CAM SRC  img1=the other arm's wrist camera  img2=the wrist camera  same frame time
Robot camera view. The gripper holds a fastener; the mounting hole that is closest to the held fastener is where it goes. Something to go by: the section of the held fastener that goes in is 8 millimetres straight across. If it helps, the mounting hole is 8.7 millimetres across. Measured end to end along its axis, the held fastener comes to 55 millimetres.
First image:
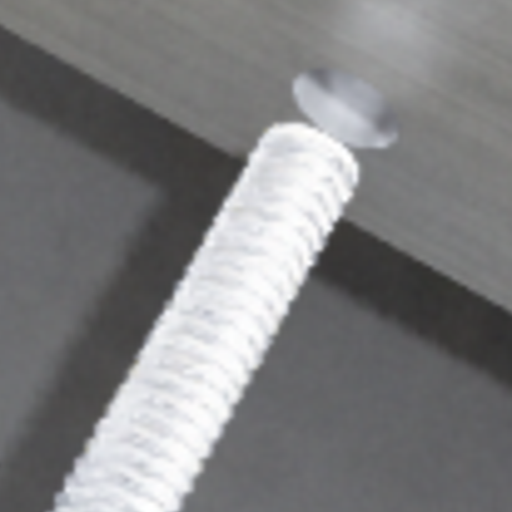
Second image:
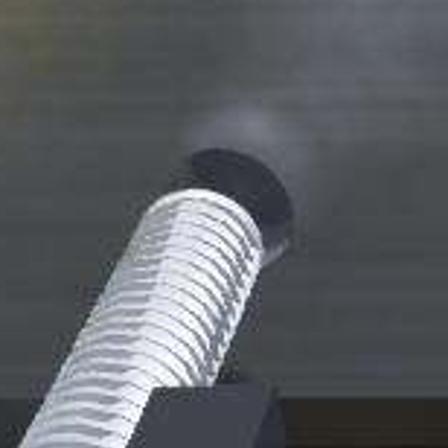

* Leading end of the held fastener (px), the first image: (311, 155)
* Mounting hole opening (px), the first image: (346, 108)
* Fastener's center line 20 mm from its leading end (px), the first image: (196, 361)
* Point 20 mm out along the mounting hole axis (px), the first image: (221, 297)
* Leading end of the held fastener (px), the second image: (202, 243)
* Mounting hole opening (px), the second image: (227, 211)
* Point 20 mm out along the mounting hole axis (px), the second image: (137, 348)
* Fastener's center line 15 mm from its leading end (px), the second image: (149, 355)
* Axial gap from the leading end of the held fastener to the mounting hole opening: 5 mm
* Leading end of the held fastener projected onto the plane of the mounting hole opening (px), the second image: (224, 209)
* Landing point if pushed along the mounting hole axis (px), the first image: (344, 106)
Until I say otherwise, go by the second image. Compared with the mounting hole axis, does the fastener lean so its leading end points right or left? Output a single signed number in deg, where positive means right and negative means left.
-3
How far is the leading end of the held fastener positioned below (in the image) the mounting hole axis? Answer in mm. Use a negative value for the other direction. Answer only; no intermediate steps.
0
